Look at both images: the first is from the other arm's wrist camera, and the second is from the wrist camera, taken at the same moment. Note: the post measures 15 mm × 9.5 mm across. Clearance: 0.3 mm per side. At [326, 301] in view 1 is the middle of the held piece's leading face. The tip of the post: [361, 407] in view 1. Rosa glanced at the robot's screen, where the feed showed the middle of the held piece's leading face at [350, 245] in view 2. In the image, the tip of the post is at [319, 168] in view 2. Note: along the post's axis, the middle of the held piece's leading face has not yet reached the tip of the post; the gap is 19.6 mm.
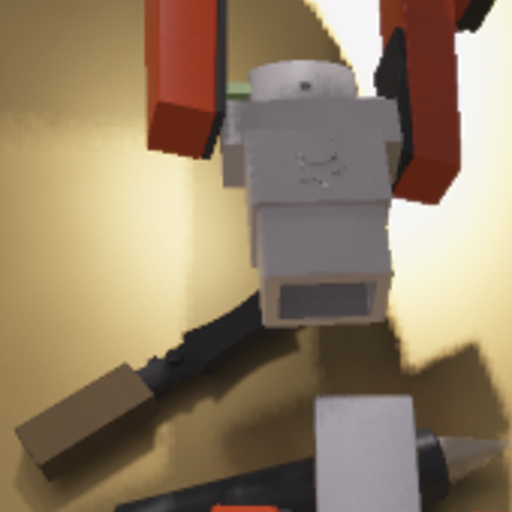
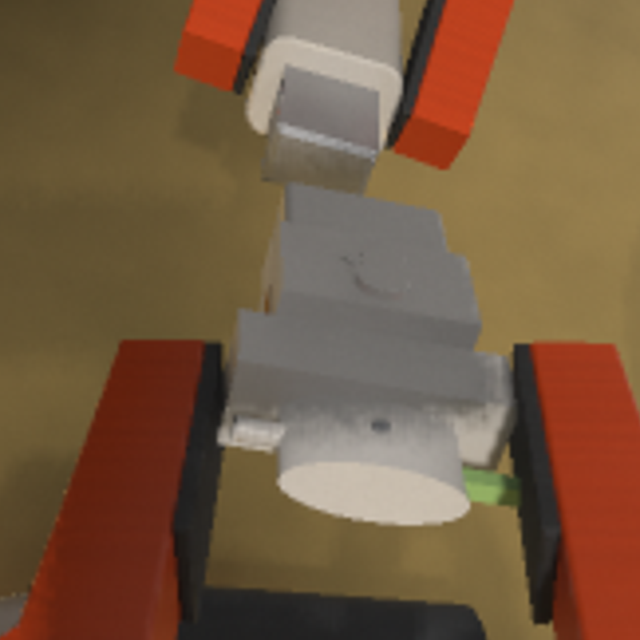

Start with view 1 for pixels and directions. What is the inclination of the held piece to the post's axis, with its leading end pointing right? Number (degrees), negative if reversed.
+4
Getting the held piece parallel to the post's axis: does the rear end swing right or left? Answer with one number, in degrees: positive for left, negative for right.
-4
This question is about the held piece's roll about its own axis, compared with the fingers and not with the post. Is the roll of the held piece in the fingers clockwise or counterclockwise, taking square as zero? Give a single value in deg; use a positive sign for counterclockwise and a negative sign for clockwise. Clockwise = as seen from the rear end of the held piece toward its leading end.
-14
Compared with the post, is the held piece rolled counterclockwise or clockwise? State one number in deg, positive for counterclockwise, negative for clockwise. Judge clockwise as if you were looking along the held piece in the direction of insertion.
+3
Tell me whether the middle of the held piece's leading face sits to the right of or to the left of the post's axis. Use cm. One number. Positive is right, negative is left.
-0.49
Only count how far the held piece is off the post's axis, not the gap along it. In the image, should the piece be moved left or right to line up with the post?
Right
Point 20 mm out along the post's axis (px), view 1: [356, 299]
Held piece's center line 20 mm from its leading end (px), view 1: [315, 202]
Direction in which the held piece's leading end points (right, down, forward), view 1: [0.11, 0.90, -0.41]
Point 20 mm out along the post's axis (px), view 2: [313, 238]
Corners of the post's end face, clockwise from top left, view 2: [278, 128], [376, 155], [358, 208], [262, 181]
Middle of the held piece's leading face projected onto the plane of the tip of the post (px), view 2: [352, 177]
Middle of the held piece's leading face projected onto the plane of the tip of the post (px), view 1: [330, 407]
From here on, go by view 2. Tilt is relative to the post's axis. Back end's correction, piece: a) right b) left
b
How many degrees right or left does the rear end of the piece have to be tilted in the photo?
4° left.
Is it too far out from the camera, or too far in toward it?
Too far out from the camera, 1.1 mm.
